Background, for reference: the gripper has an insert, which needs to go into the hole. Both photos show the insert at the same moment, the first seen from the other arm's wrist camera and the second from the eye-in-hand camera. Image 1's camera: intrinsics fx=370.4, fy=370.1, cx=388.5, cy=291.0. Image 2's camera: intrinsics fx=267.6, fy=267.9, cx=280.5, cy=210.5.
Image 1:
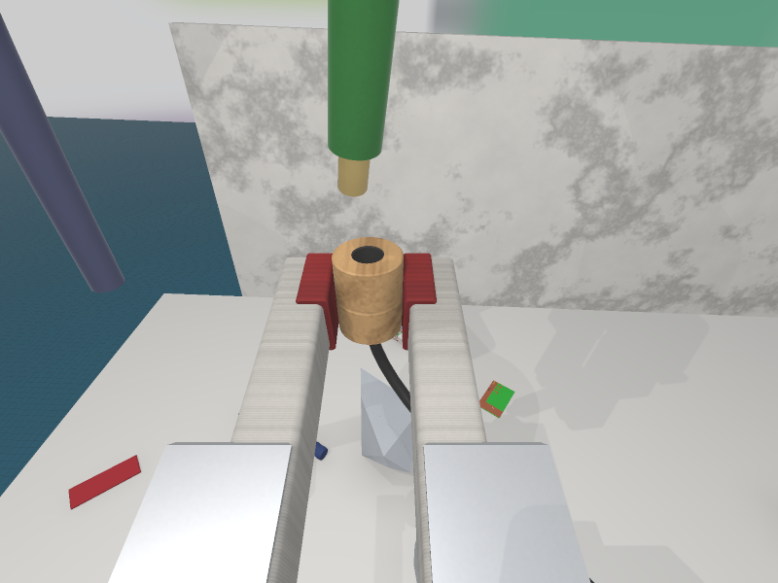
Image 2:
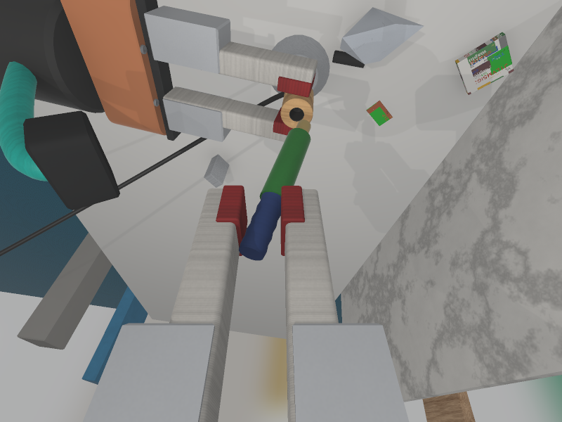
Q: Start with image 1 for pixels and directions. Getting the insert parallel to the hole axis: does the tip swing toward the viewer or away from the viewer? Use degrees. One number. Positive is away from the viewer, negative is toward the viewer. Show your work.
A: If it were straight, the insert would be seen about 67° from end-on
It's seen about 56° from end-on
Its tail end leans 67 - 56 = 11° toward the viewer, so its tip points away from the viewer
So: -11
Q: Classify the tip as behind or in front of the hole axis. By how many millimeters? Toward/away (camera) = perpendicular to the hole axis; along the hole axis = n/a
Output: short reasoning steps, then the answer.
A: Image 1: tip at [352, 188], hole at [367, 254]
Image 2: tip at [304, 125], hole at [296, 114]
Let g be the gap along the axis, d the offset away from image 1's camera, and s the offset to the right in image 1
s ≈ -3.2 mm
In image 1 it looks 17.5 mm out along the axis: 0.84 g + 0.54 d + 0.01 s = 17.5
In image 2 it looks 5.1 mm across the axis (right is positive): 1.0 d + 0.04 s = 5.1
Solving: g = 17.5 mm, d = 5.2 mm
So: 5.2 mm behind
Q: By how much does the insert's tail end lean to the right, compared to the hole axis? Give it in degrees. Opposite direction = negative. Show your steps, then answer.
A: Tip at [352, 188]
30 mm back along its center line: [359, 61]
If it were straight, that would be at [343, 54]
The difference has a component of 15.6 px to the right
At about 4.8 px/mm, that's 15.6 / 4.8 = 3.2 mm
Its tail end leans asin(3.2 / 30) = 6° that way, so its tip points to the left
So: 6
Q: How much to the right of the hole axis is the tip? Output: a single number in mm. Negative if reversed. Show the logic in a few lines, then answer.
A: Tip at [352, 188], hole at [367, 254]
Gap along the axis ≈ 17.4 mm
Pushed straight in, it lands at [356, 245]
Its miss has a component of 11.1 px to the left
Scale that way ≈ 3.48 px/mm
Offset = 11.1 / 3.48 = 3.2 mm
So: -3.2
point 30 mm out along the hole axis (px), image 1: [363, 145]
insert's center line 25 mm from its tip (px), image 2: [292, 153]
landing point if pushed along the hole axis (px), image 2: [305, 110]
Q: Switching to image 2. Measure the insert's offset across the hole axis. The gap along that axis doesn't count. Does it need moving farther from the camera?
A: Yes.
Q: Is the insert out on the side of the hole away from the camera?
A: No
